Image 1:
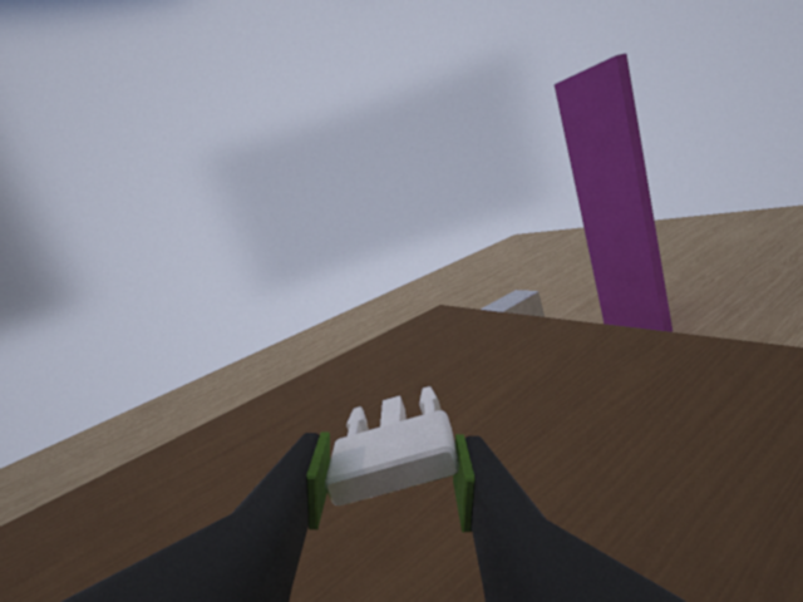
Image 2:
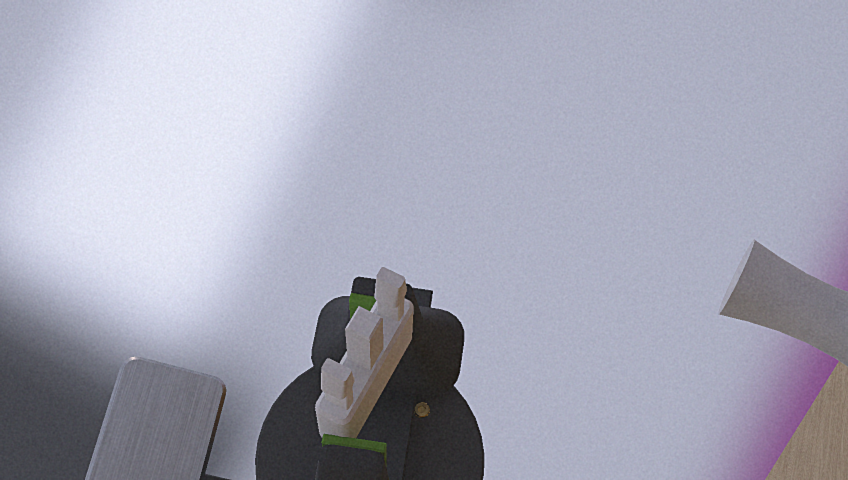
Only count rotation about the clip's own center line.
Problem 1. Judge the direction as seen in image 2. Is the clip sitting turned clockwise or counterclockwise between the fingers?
Clockwise
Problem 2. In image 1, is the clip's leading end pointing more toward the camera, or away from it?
Away
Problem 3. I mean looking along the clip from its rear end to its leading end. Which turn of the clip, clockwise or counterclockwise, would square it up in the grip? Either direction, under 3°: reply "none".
Clockwise
